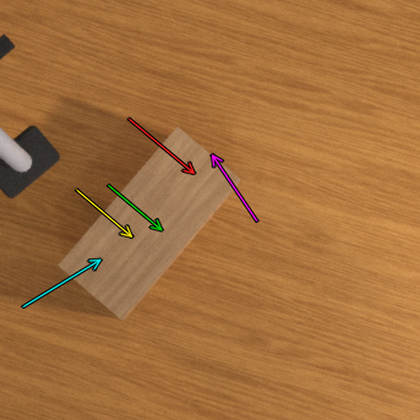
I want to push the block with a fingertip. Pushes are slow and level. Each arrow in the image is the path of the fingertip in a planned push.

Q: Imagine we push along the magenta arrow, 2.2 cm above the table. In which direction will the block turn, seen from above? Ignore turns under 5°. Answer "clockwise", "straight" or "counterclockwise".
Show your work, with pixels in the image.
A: The push goes from (256, 220) to (212, 155).
In the image, it goes mostly up.
The center of mass is at (150, 225).
The push's line passes right of the center of mass.
Pushing up, right of the center of mass, turns it counterclockwise.
Answer: counterclockwise
